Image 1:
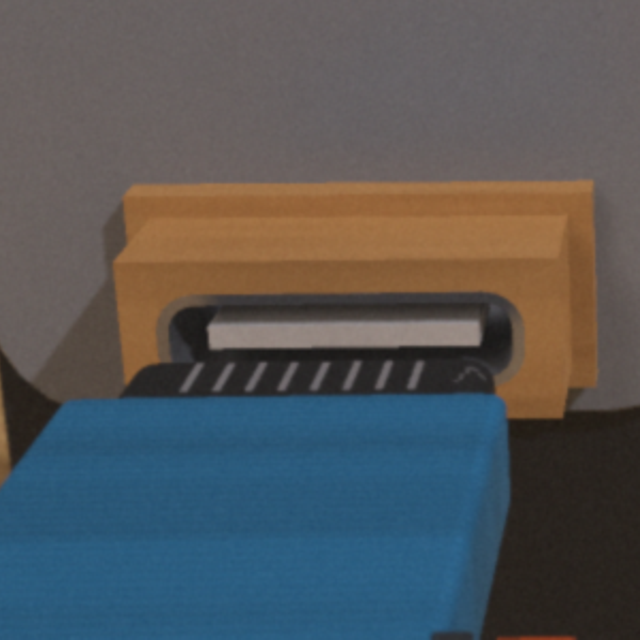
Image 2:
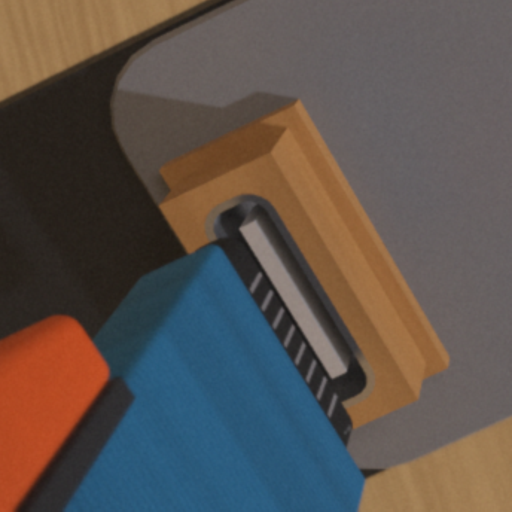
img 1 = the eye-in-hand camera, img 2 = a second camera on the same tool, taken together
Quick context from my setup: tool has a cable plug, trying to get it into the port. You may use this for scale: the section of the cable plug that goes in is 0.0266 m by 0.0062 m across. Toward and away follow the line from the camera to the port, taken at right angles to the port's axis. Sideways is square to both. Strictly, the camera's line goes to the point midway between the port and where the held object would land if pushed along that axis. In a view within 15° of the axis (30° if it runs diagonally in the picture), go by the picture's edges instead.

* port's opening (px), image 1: (341, 341)
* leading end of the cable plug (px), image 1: (315, 397)
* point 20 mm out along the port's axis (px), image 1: (264, 504)
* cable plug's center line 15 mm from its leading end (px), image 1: (251, 532)
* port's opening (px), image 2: (291, 305)
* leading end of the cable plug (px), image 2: (273, 344)
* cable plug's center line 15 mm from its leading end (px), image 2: (230, 438)
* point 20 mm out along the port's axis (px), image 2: (238, 419)
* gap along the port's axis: 7.7 mm
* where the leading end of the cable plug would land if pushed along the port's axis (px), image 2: (292, 305)
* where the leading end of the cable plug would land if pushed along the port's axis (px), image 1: (341, 341)

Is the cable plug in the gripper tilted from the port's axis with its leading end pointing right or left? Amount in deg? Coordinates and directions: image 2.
0°

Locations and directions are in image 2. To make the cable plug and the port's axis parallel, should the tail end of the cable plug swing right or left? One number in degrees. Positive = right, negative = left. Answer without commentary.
0

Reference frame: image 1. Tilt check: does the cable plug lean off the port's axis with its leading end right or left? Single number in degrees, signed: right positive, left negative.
0
